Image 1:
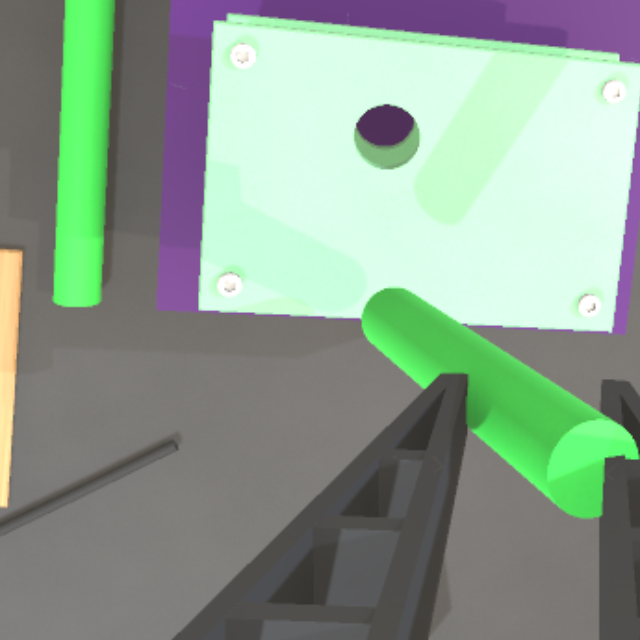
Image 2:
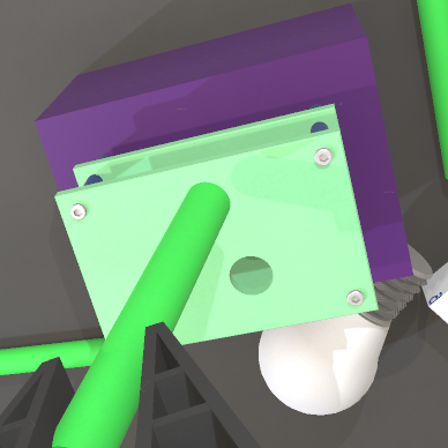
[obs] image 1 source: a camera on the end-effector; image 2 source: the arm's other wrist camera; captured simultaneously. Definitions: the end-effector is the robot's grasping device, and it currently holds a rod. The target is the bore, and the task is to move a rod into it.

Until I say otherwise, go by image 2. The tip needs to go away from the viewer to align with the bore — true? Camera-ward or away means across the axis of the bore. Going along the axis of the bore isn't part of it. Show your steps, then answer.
Tip at [208, 201], bore at [251, 275]
Gap along the axis ≈ 15.6 mm
Pushed straight in, it lands at [212, 180]
Its miss has a component of 90.3 px toward the viewer
Scale that way ≈ 3.34 px/mm
Offset = 90.3 / 3.34 = 27.0 mm
Answer: Yes
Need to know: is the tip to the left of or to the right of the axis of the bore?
Left
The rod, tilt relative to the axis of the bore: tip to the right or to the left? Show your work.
Tip at [208, 201]
50 mm back along its center line: [144, 327]
If it were straight, that would be at [188, 297]
The difference has a component of 42.2 px to the left
At about 5.0 px/mm, that's 42.2 / 5.0 = 8.4 mm
Its rear end leans asin(8.4 / 50) = 10° that way, so its tip points to the right
Answer: Right
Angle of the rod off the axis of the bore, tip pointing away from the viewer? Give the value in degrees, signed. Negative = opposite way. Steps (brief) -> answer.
Tip at [208, 201]
50 mm back along its center line: [144, 327]
If it were straight, that would be at [188, 297]
The difference has a component of 40.1 px away from the viewer
At about 4.35 px/mm, that's 40.1 / 4.35 = 9.2 mm
Its rear end leans asin(9.2 / 50) = 11° that way, so its tip points toward the viewer
Answer: -11
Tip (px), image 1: [393, 318]
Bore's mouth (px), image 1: [387, 137]
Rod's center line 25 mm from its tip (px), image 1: [433, 348]
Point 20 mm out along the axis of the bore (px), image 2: [248, 311]
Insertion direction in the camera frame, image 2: [0.13, -0.40, 0.91]
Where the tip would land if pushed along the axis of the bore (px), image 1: [391, 294]
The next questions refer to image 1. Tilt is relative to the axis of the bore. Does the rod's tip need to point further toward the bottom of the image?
No
